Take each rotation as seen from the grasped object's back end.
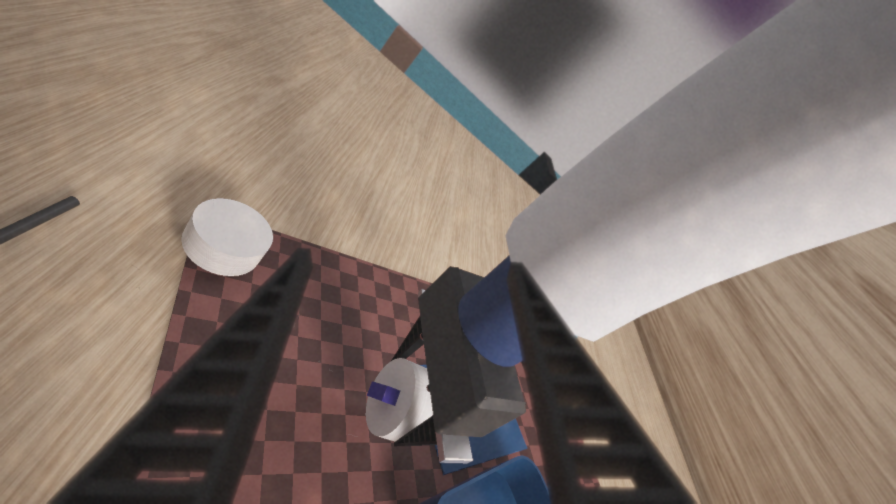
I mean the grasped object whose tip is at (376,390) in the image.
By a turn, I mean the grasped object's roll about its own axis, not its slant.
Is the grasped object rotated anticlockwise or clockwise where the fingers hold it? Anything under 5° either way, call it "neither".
anticlockwise
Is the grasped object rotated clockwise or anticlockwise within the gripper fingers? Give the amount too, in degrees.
32° anticlockwise
